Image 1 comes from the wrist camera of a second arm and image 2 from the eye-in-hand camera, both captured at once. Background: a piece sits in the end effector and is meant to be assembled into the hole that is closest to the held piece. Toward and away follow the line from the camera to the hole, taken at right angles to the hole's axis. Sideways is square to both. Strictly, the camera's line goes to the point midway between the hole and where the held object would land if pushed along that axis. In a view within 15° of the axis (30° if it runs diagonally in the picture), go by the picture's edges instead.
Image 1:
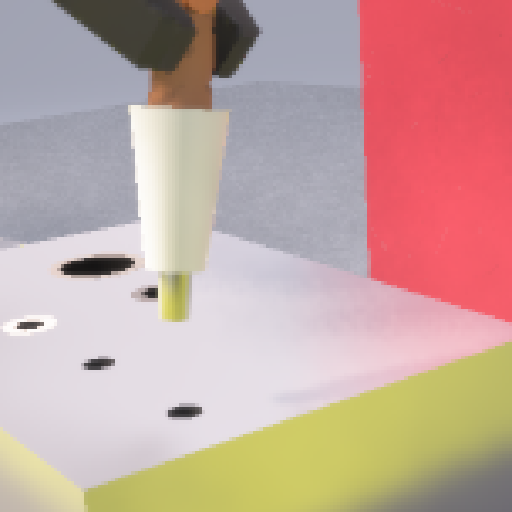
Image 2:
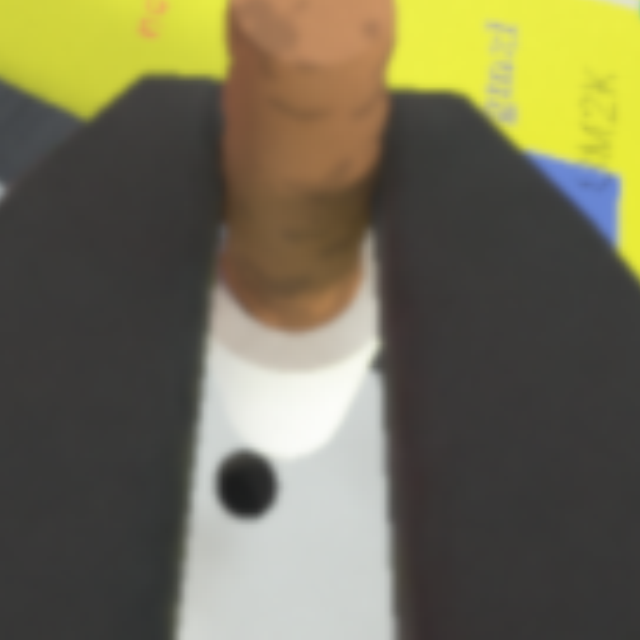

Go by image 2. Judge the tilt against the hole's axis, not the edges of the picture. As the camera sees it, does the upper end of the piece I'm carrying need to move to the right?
Yes

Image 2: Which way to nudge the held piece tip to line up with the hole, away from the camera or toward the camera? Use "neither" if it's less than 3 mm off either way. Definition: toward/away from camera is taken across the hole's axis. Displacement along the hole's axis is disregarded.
neither
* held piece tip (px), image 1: (174, 318)
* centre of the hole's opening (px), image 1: (184, 412)
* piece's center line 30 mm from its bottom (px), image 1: (181, 64)
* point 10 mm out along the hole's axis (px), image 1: (177, 336)
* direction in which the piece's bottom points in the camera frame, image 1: [-0.05, 0.98, 0.18]
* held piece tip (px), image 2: (281, 427)
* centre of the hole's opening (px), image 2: (246, 484)
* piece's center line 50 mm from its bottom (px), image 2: (310, 18)
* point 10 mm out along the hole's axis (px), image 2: (275, 435)
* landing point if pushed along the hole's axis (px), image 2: (245, 488)
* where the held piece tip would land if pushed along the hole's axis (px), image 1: (183, 411)

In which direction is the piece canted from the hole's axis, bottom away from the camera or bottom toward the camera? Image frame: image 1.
toward

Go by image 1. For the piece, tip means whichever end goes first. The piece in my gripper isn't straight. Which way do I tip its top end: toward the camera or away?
Toward the camera.

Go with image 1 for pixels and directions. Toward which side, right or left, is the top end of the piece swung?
right

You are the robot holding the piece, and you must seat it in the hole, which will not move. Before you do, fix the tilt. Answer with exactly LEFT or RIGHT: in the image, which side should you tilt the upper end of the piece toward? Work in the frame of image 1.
LEFT
